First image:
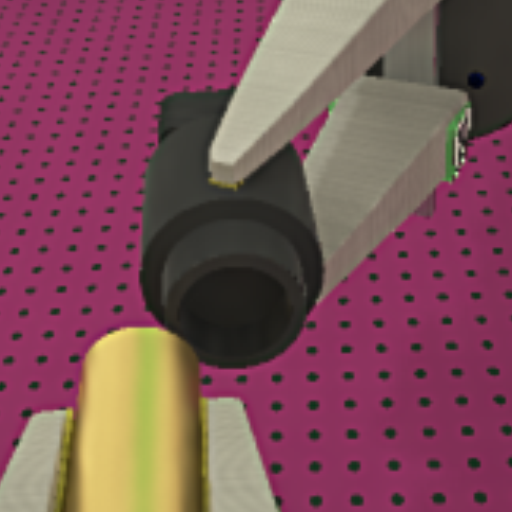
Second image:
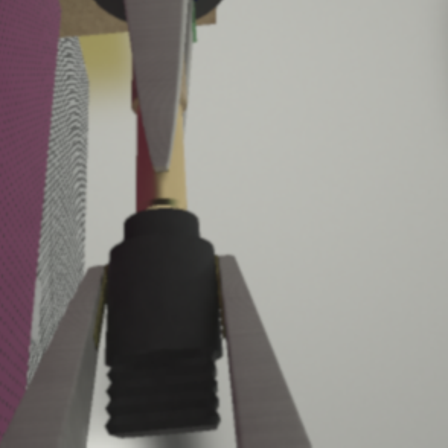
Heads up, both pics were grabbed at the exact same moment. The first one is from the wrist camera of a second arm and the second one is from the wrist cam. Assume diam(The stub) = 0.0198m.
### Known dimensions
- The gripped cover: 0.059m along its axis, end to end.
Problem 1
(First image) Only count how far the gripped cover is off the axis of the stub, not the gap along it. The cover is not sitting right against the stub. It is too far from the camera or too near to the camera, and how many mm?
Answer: Too near to the camera, by 2.2 mm.
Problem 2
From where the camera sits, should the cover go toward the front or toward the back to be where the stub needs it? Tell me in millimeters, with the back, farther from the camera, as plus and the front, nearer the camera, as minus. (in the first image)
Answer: +2.2 mm
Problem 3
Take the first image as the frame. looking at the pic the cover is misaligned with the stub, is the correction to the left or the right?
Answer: to the left
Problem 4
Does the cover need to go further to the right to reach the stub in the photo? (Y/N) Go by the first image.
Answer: N
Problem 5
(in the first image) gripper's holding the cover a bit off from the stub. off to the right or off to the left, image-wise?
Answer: to the right
